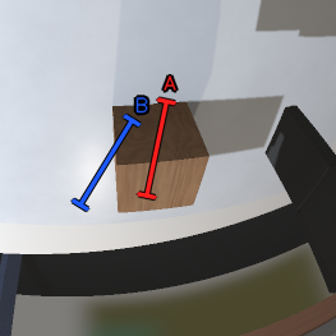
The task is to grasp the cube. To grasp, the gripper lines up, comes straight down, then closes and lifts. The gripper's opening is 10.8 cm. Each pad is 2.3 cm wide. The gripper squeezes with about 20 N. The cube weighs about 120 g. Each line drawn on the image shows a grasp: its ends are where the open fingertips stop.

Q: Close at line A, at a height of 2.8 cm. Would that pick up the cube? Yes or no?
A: Yes
